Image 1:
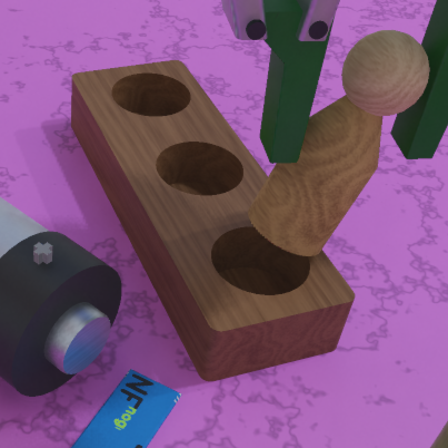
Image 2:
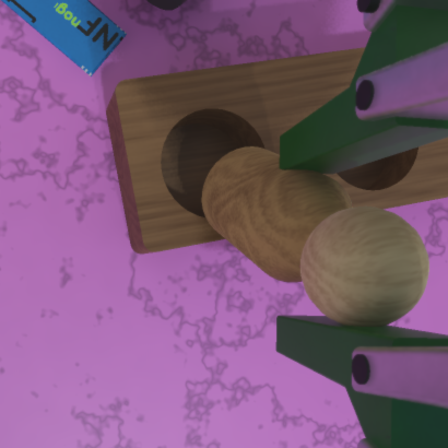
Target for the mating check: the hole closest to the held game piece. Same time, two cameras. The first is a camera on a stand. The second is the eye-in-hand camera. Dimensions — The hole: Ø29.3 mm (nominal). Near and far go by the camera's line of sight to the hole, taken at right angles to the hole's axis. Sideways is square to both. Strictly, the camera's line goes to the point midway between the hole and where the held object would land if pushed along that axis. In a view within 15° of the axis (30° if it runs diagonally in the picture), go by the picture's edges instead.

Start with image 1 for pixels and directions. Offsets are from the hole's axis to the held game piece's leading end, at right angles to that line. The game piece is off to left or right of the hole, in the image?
Right
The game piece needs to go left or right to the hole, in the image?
Left
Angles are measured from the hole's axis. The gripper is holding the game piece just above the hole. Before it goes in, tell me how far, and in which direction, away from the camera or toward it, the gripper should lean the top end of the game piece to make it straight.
14 degrees, toward the camera
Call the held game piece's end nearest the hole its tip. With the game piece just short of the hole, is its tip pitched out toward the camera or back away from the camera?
Out toward the camera
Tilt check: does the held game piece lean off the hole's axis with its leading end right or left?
left
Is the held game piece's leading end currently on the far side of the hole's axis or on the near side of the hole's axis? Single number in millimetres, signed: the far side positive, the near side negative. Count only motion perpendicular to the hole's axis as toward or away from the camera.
+9.8
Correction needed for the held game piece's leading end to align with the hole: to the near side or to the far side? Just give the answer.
near side
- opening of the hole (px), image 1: [260, 259]
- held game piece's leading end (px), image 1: [283, 230]
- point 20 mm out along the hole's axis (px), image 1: [273, 207]
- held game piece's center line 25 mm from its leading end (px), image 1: [328, 161]
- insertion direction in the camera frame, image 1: [-0.06, 0.71, 0.70]
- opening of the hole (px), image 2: [215, 163]
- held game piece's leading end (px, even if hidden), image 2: [245, 193]
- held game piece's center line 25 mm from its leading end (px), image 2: [290, 221]
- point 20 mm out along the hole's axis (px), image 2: [239, 149]
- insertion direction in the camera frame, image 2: [-0.18, 0.02, 0.98]
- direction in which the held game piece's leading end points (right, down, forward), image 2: [-0.26, -0.34, 0.90]
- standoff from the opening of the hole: 4.5 mm
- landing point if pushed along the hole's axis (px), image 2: [240, 195]
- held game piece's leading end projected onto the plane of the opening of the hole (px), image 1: [280, 242]
